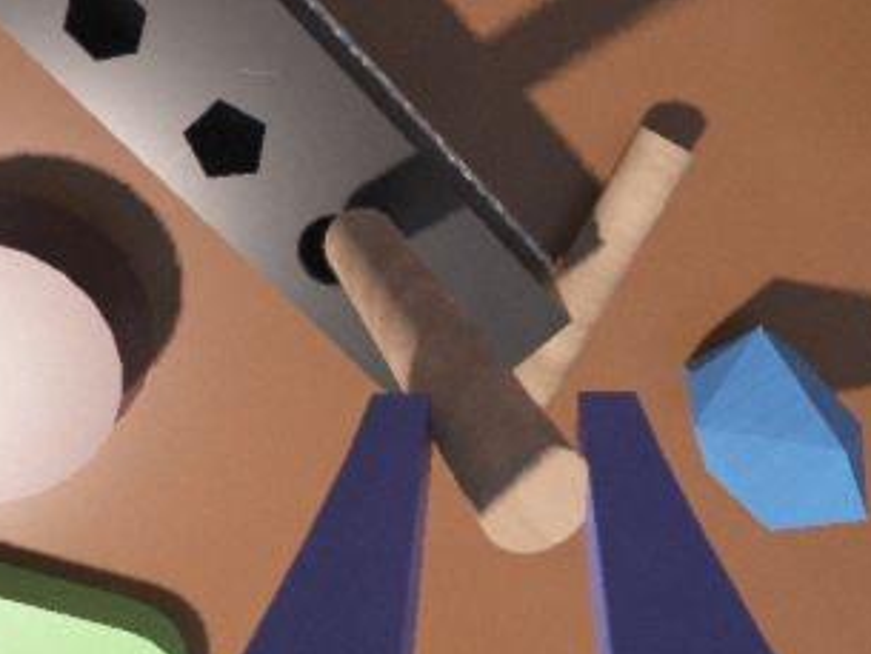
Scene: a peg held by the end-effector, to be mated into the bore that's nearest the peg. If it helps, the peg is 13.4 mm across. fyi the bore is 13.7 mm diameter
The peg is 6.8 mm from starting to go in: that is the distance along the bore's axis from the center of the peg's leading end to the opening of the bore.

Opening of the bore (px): [336, 250]
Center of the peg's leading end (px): [361, 243]
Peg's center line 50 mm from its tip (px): [437, 354]
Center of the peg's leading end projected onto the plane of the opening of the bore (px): [361, 231]
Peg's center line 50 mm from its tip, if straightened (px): [364, 362]
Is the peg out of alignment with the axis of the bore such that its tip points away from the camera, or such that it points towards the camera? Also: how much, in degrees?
Away, 1 deg
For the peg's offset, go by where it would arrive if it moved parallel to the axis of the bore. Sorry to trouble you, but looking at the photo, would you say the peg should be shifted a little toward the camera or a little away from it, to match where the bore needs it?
away
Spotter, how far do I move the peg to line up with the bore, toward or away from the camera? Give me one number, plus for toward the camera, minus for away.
-4.0 mm
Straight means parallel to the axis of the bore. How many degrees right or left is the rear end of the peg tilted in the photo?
12° right.
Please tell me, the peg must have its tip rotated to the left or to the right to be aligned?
To the right.
